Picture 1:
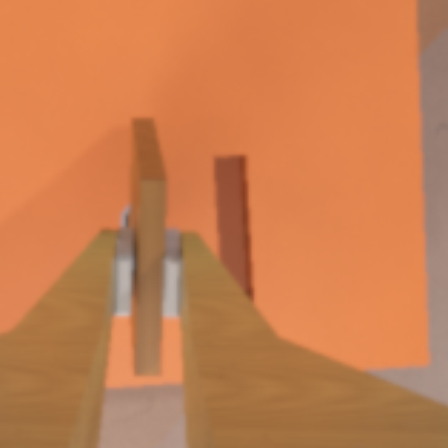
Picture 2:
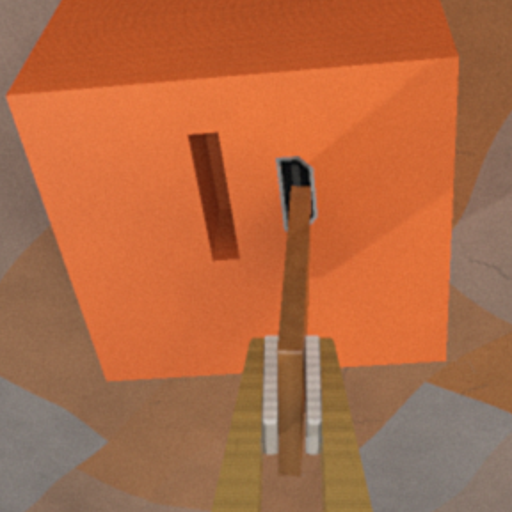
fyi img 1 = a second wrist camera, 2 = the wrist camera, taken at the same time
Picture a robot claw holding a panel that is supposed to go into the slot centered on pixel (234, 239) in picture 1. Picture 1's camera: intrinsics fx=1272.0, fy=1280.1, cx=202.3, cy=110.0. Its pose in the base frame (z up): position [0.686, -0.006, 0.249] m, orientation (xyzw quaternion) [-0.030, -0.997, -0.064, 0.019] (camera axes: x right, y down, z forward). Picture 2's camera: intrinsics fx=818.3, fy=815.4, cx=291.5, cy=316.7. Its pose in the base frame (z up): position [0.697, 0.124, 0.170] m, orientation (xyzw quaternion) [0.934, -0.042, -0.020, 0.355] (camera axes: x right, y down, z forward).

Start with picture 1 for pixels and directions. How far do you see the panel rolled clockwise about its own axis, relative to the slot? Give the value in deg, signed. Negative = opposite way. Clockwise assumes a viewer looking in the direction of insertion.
+5
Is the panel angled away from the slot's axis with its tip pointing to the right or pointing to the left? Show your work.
Tip at (140, 197)
30 mm back along its center line: (146, 248)
If it were straight, that would be at (138, 239)
The difference has a component of 7.7 px to the right
At about 7.28 px/mm, that's 7.7 / 7.28 = 1.1 mm
Its rear end leans asin(1.1 / 30) = 2° that way, so its tip points to the left
=> left
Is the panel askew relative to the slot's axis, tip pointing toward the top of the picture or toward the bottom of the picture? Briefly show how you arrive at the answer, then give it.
Tip at (140, 197)
30 mm back along its center line: (146, 248)
If it were straight, that would be at (138, 239)
The difference has a component of 9.2 px toward the bottom of the picture
At about 7.16 px/mm, that's 9.2 / 7.16 = 1.3 mm
Its rear end leans asin(1.3 / 30) = 2° that way, so its tip points toward the top of the picture
=> up
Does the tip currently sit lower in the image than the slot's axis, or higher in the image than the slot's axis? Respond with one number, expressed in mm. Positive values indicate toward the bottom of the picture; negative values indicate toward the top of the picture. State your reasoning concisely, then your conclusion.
Tip at (140, 197), slot at (234, 239)
Gap along the axis ≈ 4.1 mm
Pushed straight in, it lands at (140, 192)
Its miss has a component of 47.5 px toward the top of the picture
Scale that way ≈ 6.0 px/mm
Offset = 47.5 / 6.0 = 7.9 mm
=> -7.9
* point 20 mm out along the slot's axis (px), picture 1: (243, 269)
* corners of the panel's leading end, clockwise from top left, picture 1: (131, 117), (153, 118), (148, 275), (127, 274)
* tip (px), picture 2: (300, 246)
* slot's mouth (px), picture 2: (215, 200)
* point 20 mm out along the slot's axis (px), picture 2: (205, 267)
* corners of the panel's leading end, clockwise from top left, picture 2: (291, 185), (311, 186), (309, 301), (291, 300)
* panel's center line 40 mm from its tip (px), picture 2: (290, 399)
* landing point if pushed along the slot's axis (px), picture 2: (300, 233)
